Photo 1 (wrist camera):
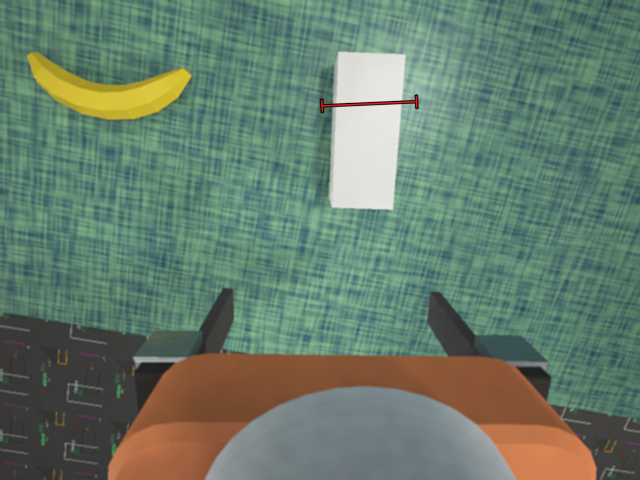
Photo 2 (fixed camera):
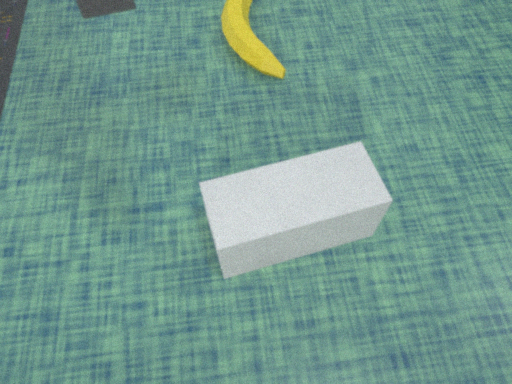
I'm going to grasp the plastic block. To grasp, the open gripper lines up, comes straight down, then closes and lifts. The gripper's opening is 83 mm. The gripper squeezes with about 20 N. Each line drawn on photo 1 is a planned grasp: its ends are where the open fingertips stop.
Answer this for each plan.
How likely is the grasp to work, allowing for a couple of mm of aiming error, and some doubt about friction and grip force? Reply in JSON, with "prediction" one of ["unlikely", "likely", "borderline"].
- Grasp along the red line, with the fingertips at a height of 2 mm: {"prediction": "likely"}
